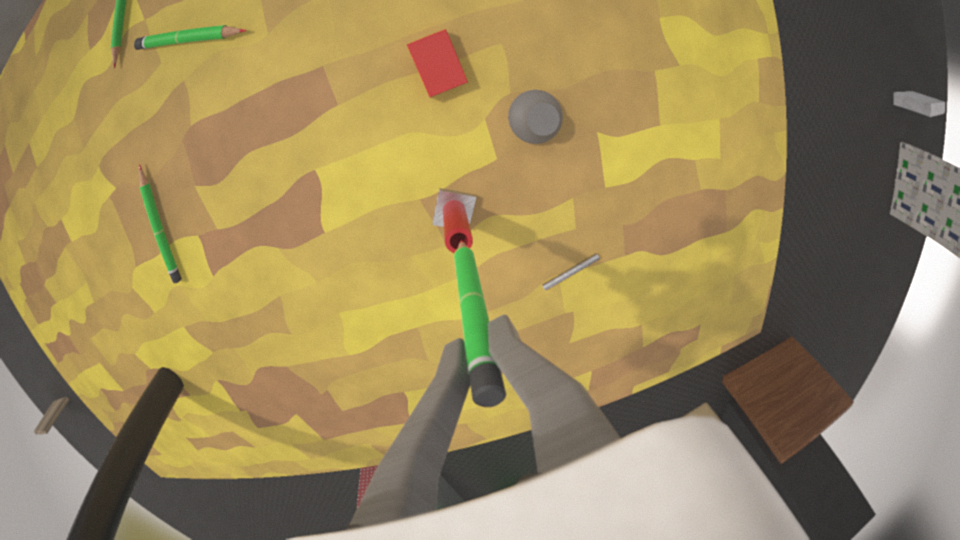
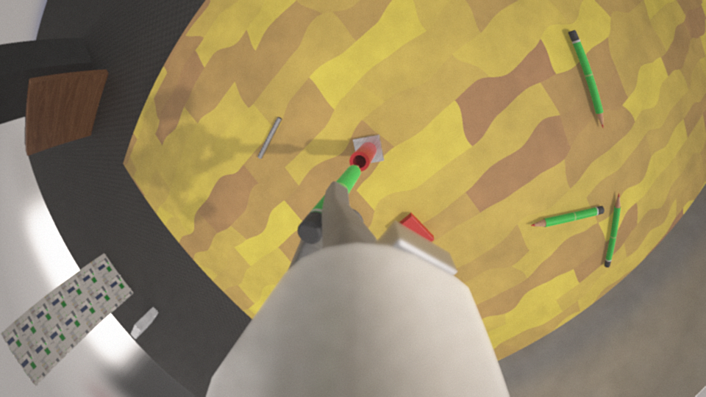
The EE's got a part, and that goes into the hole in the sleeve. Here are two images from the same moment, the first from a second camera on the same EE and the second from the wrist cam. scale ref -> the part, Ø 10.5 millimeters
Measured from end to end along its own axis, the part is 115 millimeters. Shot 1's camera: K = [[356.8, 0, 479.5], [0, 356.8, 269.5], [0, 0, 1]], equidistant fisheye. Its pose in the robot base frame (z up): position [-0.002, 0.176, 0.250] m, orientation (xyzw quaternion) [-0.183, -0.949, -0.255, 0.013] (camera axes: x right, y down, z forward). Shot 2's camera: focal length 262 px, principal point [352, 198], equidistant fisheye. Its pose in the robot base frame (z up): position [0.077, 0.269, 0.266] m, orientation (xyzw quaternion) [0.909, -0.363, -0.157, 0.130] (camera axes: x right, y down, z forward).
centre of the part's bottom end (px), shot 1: [461, 241]
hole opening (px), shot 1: [458, 241]
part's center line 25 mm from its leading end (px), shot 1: [465, 261]
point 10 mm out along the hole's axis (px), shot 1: [460, 248]
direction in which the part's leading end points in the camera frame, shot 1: [-0.12, -0.48, 0.87]
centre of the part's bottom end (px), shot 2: [358, 166]
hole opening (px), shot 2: [359, 161]
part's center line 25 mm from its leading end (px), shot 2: [352, 174]
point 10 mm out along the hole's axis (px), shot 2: [357, 164]
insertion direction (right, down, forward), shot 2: [0.19, -0.35, 0.92]
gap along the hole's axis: 5.1 mm
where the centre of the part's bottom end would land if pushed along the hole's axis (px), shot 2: [359, 164]
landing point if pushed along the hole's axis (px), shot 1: [460, 237]
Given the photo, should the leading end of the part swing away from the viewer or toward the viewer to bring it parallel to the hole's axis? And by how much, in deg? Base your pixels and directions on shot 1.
0°
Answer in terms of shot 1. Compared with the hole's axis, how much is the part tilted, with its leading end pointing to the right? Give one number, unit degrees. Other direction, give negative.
0
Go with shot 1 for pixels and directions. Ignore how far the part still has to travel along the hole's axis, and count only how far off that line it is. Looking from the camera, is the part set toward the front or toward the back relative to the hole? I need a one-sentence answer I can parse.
It is set toward the front.
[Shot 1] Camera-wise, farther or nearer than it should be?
Nearer
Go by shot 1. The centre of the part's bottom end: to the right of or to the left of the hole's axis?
right
